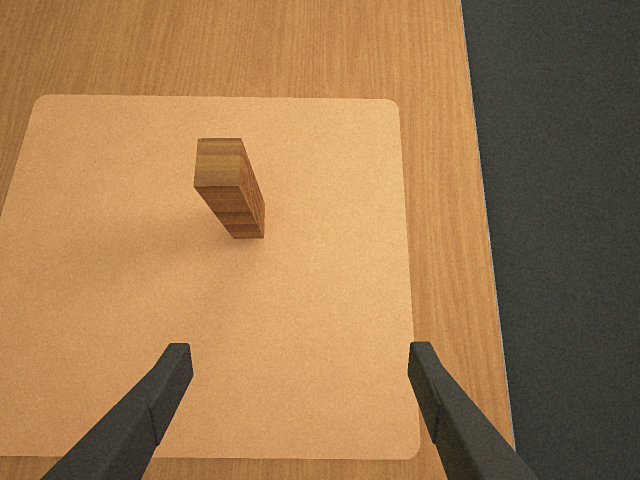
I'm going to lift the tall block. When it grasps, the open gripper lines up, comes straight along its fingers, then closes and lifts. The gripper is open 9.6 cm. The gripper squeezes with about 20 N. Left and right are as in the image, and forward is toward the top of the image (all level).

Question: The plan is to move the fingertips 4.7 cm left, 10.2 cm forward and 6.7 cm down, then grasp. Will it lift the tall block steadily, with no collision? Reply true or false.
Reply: true

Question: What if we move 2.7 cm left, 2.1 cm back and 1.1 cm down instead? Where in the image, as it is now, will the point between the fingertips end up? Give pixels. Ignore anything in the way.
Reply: [241, 407]
